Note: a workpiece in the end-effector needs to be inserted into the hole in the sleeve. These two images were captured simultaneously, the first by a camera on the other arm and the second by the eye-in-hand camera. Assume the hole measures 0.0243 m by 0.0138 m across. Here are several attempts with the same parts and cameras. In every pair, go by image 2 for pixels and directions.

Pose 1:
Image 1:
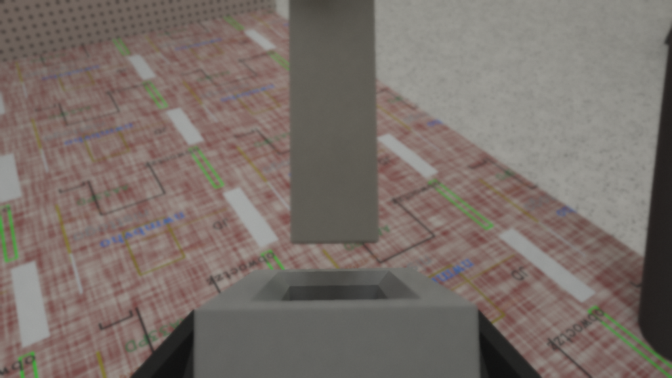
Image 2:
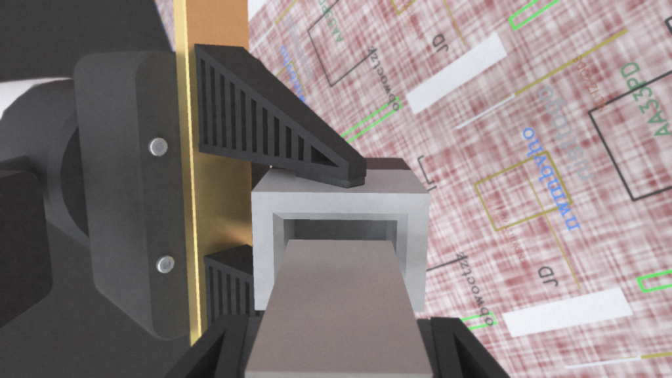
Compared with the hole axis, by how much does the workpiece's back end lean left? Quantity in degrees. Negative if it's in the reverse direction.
0

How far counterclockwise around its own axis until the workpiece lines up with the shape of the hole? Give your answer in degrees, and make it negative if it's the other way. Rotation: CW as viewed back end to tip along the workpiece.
0

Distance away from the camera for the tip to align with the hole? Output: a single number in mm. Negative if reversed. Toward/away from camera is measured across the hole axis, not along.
0.0
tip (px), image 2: (339, 263)
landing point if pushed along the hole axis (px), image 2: (340, 253)

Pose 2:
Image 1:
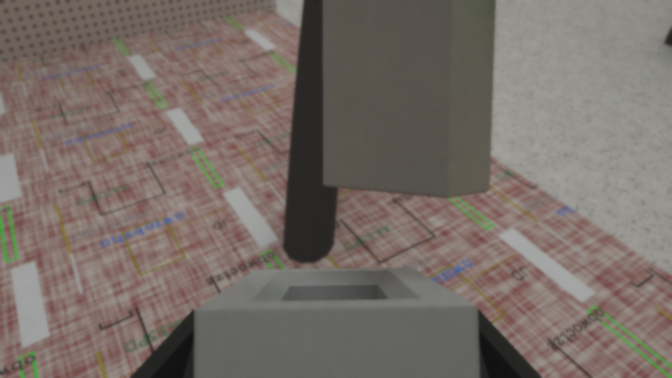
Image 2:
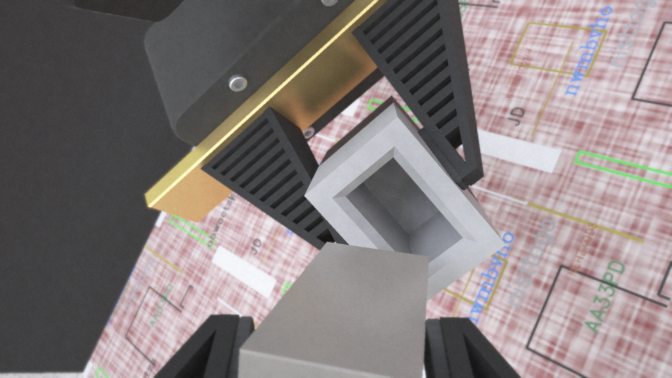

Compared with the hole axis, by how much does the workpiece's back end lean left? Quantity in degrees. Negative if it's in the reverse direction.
6

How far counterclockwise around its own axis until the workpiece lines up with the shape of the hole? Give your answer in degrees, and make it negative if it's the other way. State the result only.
-44

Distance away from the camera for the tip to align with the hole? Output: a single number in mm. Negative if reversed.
-6.3
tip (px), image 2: (374, 272)
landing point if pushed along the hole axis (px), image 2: (375, 248)

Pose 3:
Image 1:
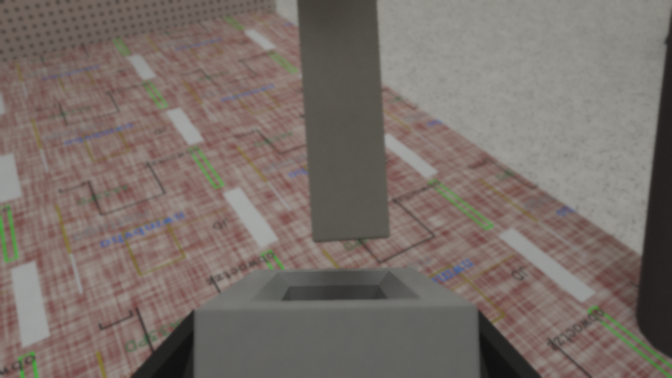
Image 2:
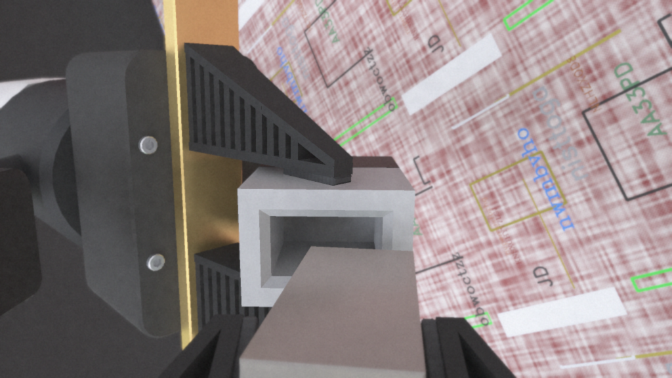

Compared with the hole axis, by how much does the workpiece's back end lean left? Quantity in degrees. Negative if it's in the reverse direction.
7

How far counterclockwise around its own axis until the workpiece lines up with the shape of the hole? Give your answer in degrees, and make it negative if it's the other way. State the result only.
0

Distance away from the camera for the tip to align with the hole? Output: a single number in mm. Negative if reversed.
-2.3
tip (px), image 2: (361, 271)
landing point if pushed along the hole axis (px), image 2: (359, 260)

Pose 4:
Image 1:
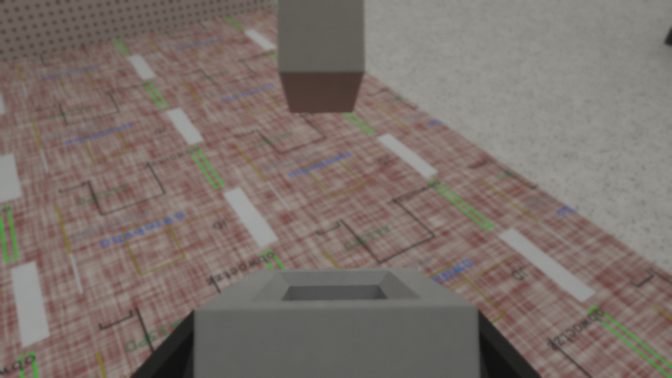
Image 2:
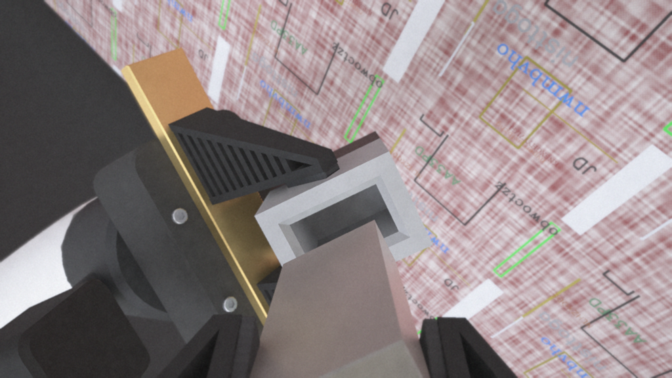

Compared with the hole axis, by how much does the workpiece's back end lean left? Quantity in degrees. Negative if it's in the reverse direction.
0

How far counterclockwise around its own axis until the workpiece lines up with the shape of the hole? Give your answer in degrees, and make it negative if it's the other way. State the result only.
-1

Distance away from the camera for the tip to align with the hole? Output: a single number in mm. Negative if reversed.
1.0
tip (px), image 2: (339, 262)
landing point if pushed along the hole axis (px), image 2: (339, 226)

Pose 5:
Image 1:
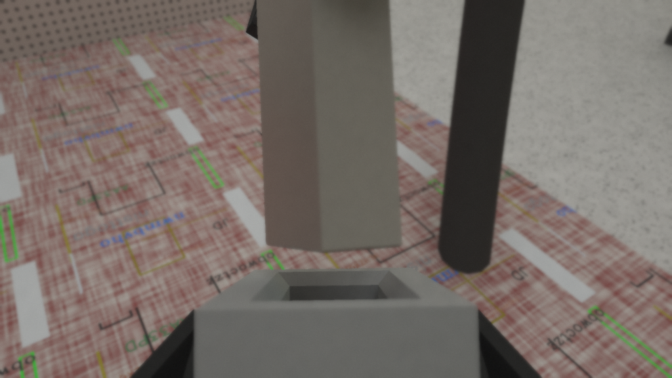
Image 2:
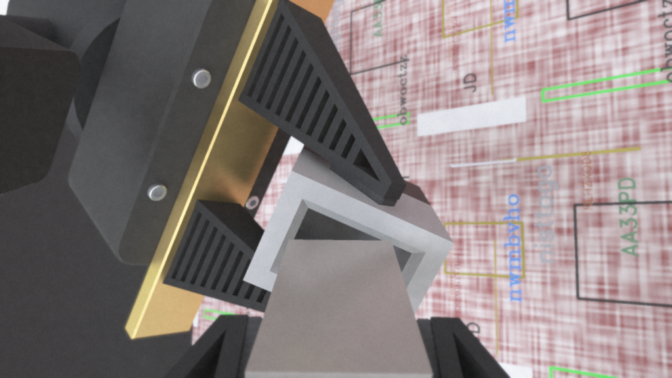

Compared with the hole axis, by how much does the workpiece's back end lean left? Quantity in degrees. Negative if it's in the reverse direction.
0

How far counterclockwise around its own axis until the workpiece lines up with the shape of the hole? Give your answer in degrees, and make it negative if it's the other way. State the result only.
-24

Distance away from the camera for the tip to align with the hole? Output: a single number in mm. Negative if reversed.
1.8
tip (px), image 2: (339, 263)
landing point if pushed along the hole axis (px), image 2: (340, 253)

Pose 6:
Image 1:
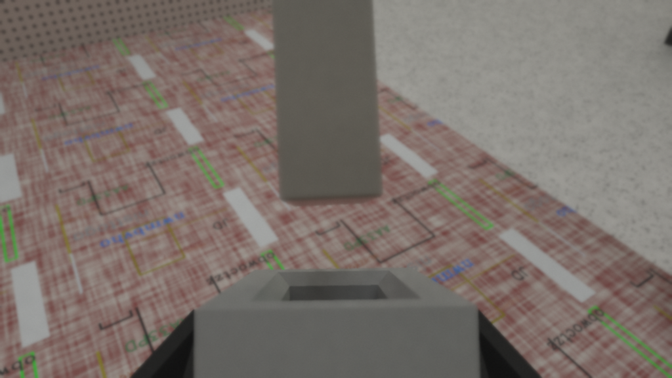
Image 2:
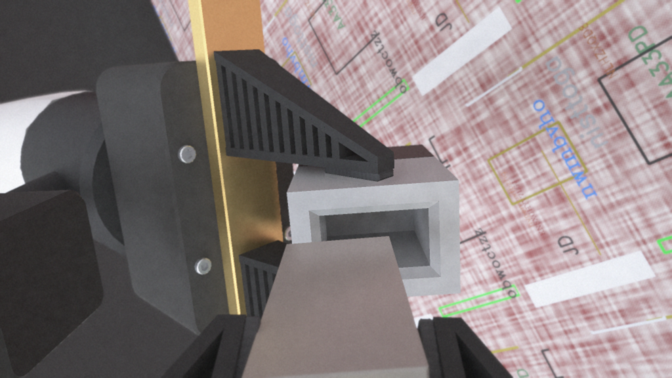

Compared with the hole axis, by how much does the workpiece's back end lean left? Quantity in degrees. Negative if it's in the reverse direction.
0

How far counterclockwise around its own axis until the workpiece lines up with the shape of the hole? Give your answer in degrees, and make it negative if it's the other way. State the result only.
-1
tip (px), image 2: (339, 263)
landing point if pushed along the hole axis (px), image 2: (339, 244)
